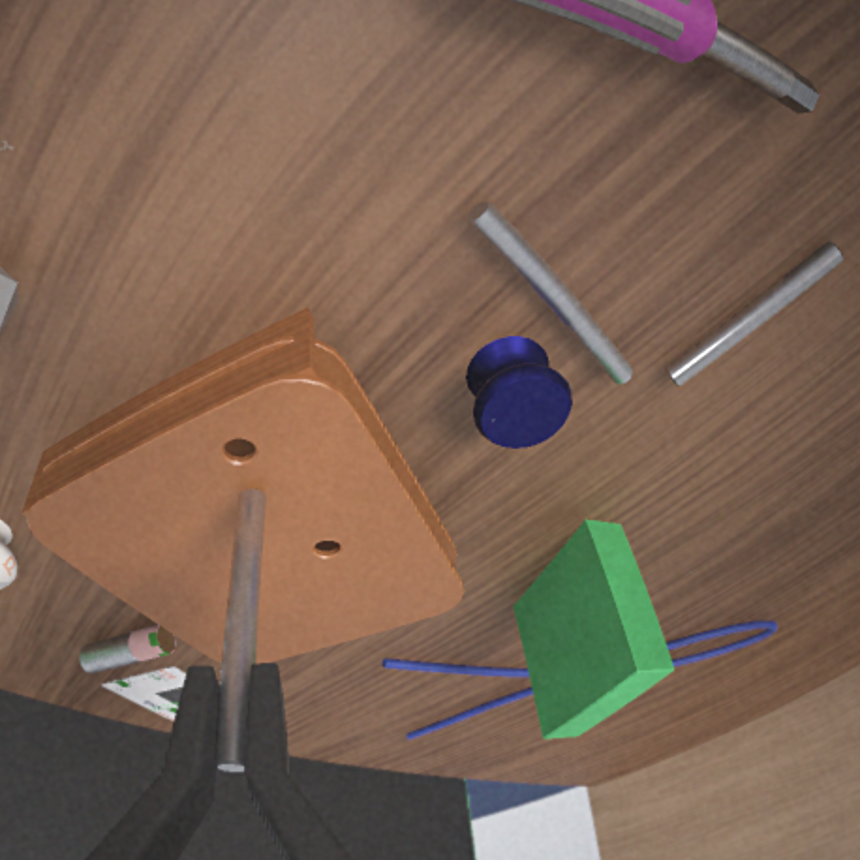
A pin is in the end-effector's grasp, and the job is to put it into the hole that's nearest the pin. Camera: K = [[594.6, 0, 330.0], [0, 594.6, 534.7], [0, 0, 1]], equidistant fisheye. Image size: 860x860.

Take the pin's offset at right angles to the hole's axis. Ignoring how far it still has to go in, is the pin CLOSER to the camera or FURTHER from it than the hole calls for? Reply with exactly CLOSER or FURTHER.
FURTHER

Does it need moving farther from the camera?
No.

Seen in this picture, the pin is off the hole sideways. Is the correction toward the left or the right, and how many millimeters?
Toward the left, 3.9 mm

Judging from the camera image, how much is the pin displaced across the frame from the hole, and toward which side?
3.9 mm toward the right

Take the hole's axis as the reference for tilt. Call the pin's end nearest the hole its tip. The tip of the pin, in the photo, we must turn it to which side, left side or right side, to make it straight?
left
